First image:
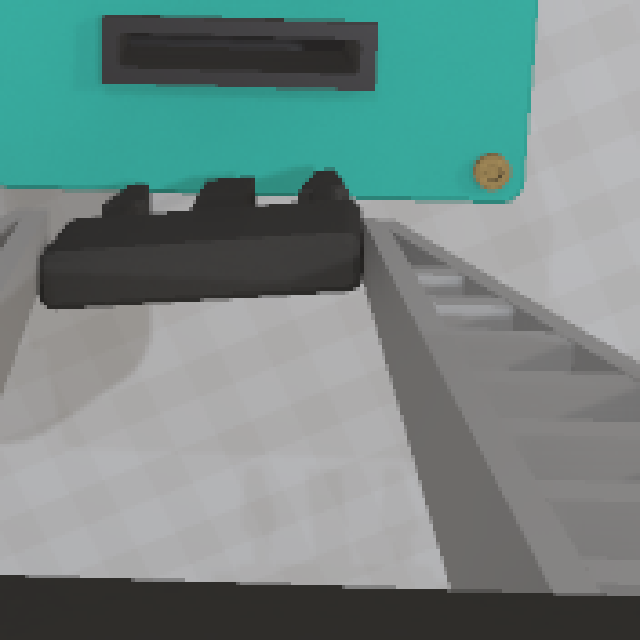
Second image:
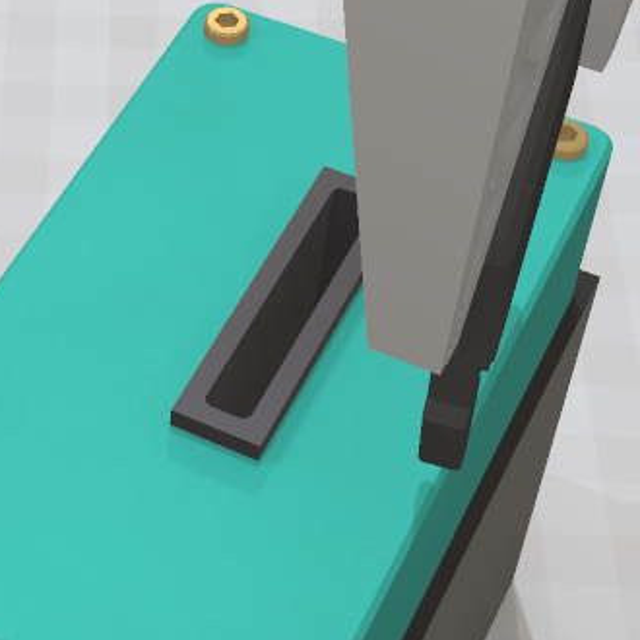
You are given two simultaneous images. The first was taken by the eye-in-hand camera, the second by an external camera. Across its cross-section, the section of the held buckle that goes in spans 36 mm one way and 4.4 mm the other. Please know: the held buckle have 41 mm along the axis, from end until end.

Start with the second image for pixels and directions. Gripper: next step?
Swing the held buckle's rear end 2° right and 7° farther from the camera, pivoting on its leading end. Turn it 8° clockwise, as seen from its rear end. Shift the held buckle 19.8 mm left and 5.5 mm farther from the camera. Then slide it straight in.

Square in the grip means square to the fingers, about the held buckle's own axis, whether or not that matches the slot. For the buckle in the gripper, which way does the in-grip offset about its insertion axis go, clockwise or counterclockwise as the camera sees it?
counterclockwise

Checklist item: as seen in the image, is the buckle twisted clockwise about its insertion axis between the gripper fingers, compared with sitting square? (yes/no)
No
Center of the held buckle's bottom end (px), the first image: [231, 191]
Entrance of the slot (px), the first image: [239, 53]
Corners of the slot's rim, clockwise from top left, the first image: [118, 32], [361, 39], [359, 74], [117, 67]
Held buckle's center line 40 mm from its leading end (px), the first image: [196, 270]
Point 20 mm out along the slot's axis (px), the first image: [241, 75]
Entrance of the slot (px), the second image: [293, 298]
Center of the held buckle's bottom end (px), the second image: [474, 342]
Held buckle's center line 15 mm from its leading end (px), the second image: [489, 258]
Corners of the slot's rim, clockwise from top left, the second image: [335, 185], [378, 201], [247, 421], [201, 402]
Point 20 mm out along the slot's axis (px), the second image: [311, 172]
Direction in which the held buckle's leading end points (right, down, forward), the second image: [0.12, 0.61, 0.79]
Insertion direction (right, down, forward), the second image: [0.05, 0.68, 0.73]
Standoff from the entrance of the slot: 4.4 mm
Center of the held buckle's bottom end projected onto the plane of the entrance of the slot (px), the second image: [468, 368]
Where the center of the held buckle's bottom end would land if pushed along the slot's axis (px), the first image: [231, 184]
